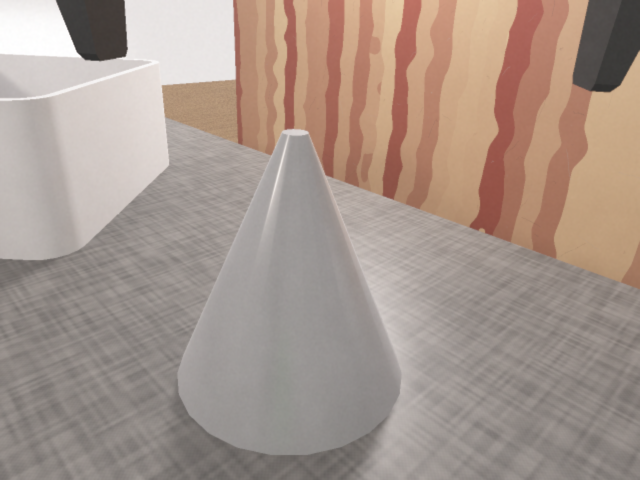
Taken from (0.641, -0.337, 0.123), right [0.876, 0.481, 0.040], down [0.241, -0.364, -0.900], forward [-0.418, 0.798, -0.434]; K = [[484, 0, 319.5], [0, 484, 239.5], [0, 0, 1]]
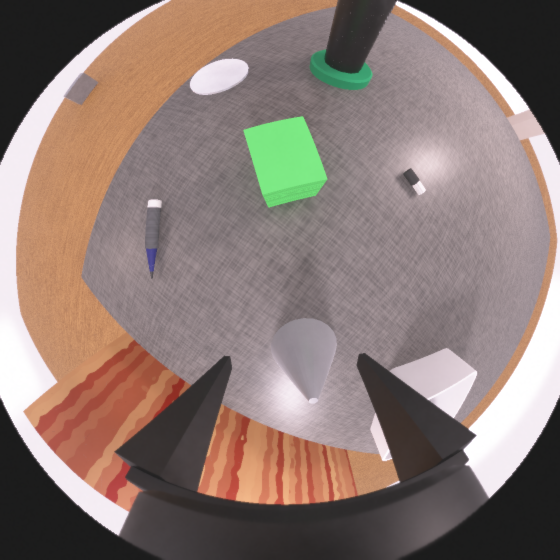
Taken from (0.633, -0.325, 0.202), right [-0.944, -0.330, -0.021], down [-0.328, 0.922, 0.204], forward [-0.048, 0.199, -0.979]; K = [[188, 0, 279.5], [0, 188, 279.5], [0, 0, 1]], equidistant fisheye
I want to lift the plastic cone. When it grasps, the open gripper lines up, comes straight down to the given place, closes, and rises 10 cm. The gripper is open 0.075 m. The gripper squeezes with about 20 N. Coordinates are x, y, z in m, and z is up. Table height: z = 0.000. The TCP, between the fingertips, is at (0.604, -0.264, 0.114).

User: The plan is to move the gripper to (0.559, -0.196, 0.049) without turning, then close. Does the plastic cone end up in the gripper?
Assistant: No

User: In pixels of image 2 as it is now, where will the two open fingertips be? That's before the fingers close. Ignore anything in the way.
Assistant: (273, 385) and (341, 382)

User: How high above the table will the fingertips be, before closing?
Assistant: 0.049 m
